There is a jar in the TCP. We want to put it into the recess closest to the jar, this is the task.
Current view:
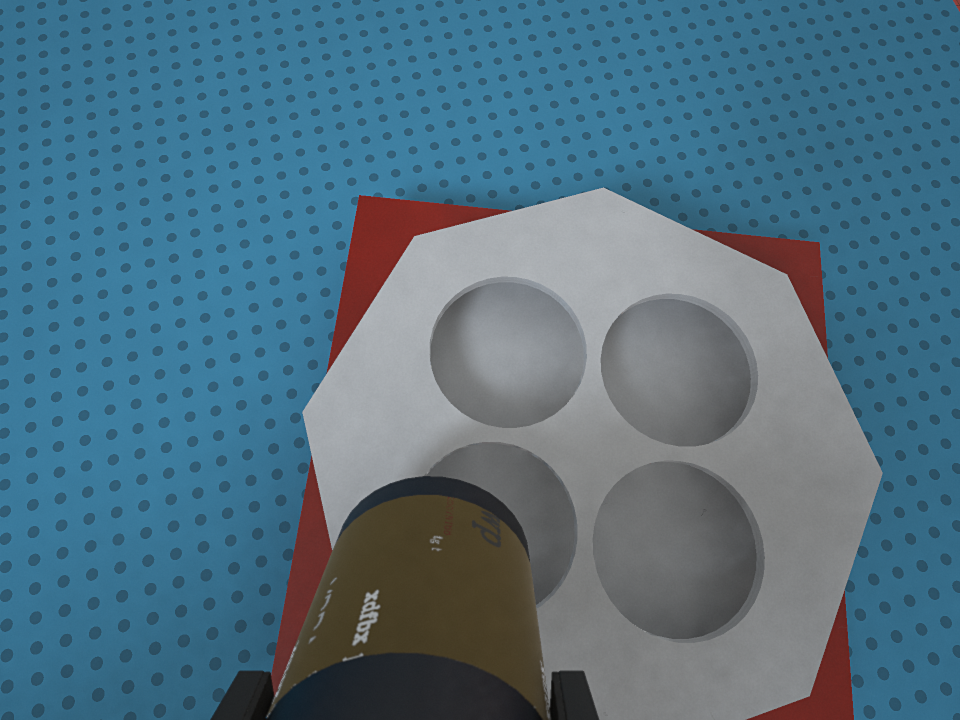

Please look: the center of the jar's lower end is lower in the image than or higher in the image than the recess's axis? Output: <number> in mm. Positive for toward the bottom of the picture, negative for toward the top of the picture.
7
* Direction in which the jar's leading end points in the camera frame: [0.00, -0.32, 0.95]
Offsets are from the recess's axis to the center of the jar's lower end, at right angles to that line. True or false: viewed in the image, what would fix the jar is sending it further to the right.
True
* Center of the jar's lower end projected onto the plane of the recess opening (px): [437, 550]
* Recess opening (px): [491, 528]
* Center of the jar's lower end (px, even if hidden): [433, 556]
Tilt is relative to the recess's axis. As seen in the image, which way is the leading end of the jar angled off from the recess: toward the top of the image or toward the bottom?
top
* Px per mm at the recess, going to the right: 2.9
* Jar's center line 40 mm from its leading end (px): [419, 673]
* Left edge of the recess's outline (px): [405, 528]
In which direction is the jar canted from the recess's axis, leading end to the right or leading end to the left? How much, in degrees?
Right, 1 degree
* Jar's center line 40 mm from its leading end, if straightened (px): [422, 571]
